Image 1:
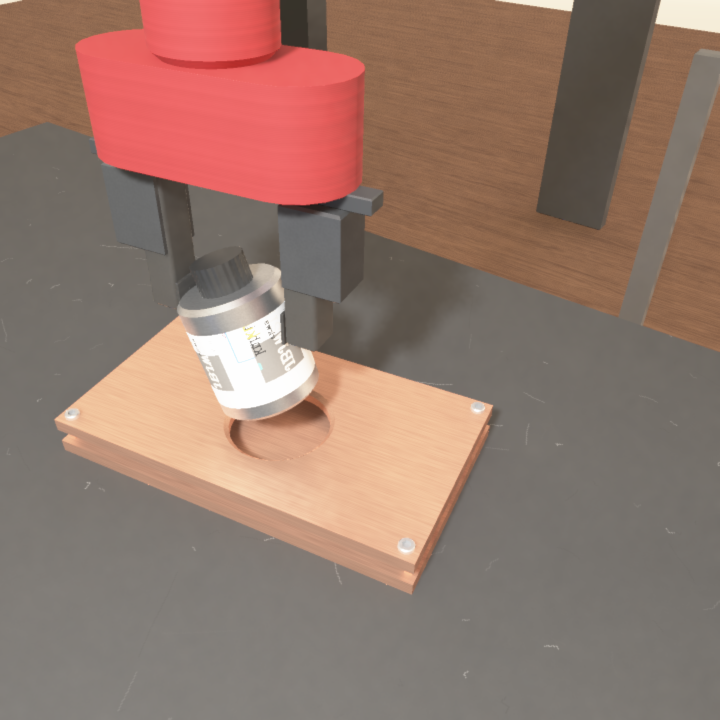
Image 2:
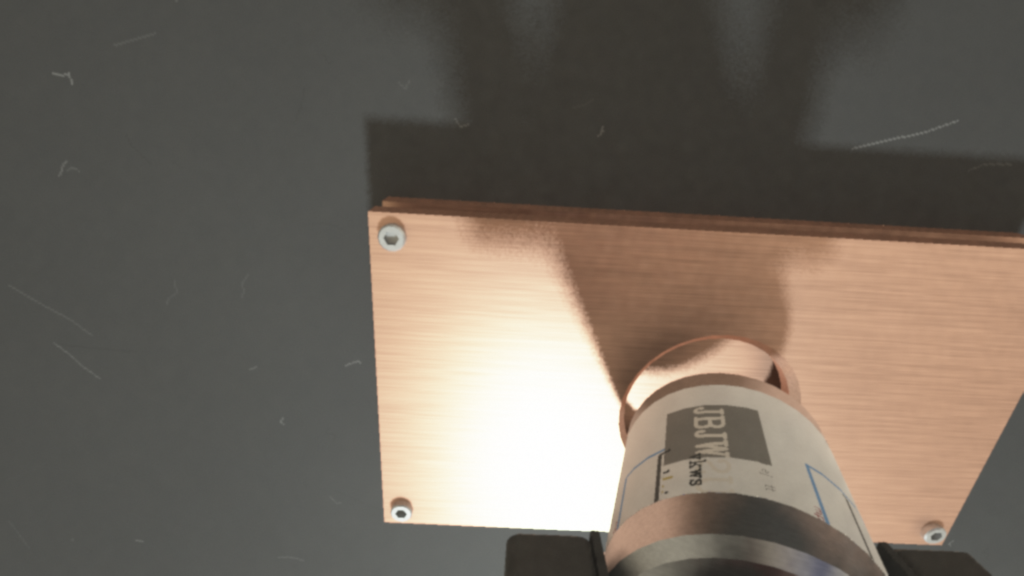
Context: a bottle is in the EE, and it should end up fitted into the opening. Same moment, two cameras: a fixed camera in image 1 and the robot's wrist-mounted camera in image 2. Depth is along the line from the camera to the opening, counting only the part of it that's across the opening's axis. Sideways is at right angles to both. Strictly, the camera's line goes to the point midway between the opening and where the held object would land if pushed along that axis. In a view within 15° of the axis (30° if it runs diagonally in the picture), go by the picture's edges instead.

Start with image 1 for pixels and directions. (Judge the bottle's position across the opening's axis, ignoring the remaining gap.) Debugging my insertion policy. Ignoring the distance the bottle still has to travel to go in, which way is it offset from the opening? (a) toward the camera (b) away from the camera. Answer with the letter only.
b
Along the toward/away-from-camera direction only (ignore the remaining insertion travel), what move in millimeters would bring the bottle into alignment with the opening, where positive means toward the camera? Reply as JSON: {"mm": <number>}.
{"mm": 2.0}
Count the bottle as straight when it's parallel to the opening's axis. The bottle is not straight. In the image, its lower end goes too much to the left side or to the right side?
right
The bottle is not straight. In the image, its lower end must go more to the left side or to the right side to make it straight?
left
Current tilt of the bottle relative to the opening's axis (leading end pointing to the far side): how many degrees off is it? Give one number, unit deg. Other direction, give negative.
-12.8
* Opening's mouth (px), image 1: (279, 420)
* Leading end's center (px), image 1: (272, 393)
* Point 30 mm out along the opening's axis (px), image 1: (274, 367)
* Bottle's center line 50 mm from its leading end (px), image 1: (228, 289)
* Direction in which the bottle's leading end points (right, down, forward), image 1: [0.29, 0.84, 0.45]
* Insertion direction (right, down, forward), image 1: [-0.01, 0.78, 0.62]
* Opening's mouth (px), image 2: (708, 415)
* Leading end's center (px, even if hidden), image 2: (720, 450)
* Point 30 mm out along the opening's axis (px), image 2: (764, 503)
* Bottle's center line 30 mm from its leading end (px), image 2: (731, 550)
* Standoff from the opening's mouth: 14.4 mm
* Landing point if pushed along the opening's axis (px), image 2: (698, 414)
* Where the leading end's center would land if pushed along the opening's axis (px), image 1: (274, 417)
